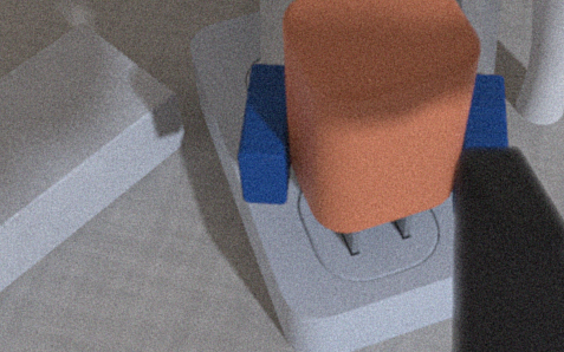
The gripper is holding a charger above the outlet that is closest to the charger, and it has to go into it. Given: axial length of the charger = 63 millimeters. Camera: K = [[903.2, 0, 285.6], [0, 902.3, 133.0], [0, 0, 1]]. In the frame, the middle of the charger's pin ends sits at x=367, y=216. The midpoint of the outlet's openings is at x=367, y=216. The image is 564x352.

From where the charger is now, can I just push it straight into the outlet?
Yes. It's lined up and straight, so guide it straight in.
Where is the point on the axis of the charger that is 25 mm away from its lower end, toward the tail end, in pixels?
x=371, y=153
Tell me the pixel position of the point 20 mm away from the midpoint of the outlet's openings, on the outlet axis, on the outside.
x=370, y=167
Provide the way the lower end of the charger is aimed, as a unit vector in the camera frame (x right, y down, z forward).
[0.04, 0.61, 0.79]
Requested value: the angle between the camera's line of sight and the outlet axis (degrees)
32
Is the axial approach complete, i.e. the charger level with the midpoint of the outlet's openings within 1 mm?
Yes
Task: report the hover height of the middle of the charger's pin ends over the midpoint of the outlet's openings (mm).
0.2
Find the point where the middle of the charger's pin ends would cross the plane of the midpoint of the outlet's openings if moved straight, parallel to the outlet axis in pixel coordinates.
x=367, y=216
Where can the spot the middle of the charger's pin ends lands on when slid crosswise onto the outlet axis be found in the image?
x=367, y=216
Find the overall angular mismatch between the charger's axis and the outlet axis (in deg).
0
